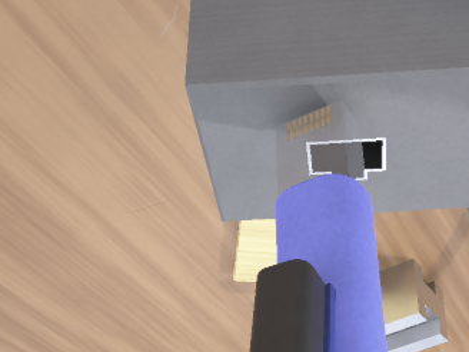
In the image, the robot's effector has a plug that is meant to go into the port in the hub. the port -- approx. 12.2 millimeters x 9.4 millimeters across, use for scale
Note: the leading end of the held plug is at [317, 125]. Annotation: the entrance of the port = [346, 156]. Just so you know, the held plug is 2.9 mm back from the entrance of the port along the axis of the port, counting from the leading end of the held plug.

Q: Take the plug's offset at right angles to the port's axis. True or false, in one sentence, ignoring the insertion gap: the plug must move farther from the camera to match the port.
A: True, it must move farther from the camera.
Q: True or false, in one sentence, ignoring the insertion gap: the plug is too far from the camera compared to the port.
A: False, it is not too far from the camera.
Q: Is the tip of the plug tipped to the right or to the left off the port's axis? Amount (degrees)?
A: 1° left
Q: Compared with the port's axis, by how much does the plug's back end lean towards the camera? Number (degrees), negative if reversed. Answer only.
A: 0
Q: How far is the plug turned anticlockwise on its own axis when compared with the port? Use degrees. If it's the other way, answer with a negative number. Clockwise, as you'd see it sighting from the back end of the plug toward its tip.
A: +24
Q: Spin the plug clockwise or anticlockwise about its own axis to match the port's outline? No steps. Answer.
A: clockwise
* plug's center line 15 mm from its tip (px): [323, 201]
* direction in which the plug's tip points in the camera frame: [-0.06, -0.87, 0.49]
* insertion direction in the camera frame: [-0.03, -0.87, 0.49]
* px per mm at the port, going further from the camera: 3.9
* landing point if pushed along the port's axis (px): [317, 111]
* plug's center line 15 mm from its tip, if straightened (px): [320, 201]
